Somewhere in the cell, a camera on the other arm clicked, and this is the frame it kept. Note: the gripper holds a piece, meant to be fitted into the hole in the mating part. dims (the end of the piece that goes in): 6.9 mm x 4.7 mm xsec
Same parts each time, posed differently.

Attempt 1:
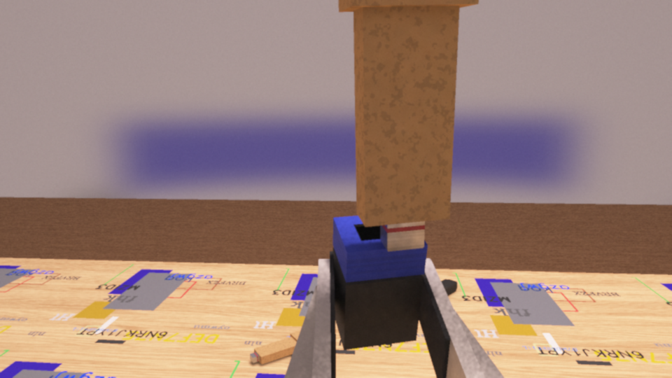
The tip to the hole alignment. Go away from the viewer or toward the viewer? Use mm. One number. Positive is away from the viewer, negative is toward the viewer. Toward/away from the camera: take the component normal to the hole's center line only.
5.4
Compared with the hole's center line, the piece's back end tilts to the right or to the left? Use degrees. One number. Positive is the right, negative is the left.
-4
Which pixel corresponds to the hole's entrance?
[378, 230]
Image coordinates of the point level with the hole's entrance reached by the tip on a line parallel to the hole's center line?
[401, 247]

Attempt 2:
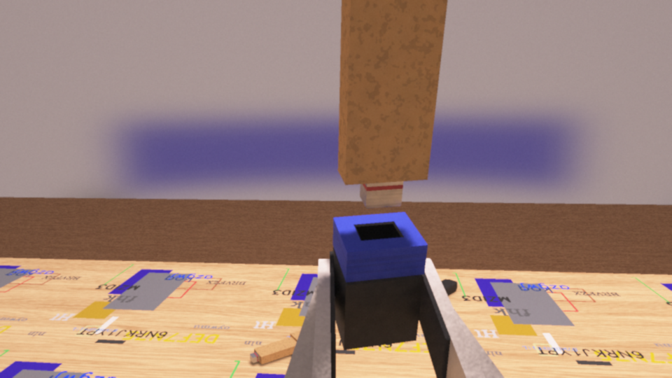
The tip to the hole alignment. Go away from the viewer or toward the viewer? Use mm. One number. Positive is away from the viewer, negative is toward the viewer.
0.0
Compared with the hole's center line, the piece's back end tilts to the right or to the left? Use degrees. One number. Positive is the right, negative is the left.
0
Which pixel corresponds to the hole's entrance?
[378, 230]
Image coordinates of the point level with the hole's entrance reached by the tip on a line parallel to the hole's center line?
[378, 230]

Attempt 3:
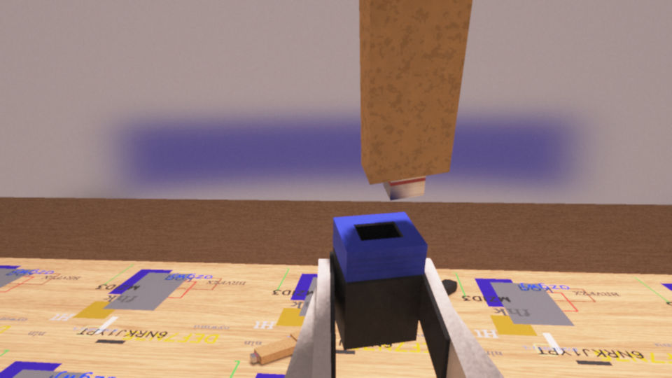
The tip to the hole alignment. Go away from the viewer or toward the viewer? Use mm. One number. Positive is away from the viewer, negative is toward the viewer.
-4.7
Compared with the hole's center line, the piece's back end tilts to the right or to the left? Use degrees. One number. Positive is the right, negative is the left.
-2
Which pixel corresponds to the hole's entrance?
[378, 230]
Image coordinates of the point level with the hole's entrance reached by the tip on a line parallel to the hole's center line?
[400, 221]

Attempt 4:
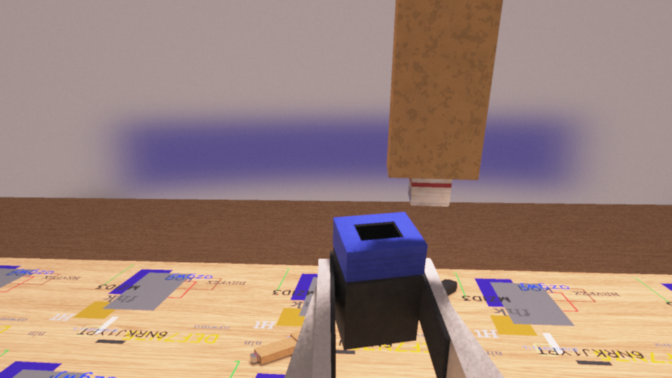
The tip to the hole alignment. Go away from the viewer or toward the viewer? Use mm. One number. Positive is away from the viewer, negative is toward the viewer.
1.5
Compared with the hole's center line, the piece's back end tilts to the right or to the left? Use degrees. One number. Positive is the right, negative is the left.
-1
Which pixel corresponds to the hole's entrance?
[378, 230]
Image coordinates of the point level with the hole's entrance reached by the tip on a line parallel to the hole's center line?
[423, 239]

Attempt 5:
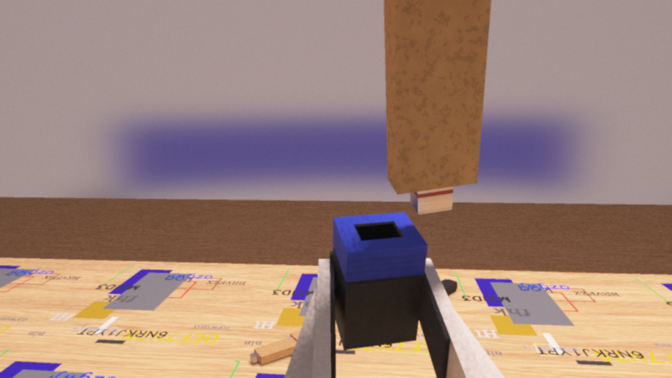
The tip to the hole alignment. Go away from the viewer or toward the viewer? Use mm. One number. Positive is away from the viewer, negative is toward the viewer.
-3.5
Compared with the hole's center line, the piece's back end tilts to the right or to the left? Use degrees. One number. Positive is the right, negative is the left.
-5
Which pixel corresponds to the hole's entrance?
[378, 230]
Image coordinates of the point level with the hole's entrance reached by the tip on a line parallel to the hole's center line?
[428, 226]

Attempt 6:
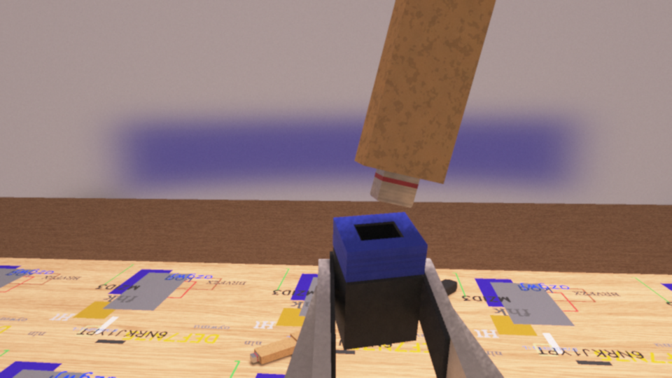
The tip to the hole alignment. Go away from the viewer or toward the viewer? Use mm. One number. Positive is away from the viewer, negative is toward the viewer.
2.4
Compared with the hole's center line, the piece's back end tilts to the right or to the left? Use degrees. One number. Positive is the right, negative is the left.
11
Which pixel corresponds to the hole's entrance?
[378, 230]
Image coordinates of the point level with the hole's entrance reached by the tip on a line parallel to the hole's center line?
[387, 237]
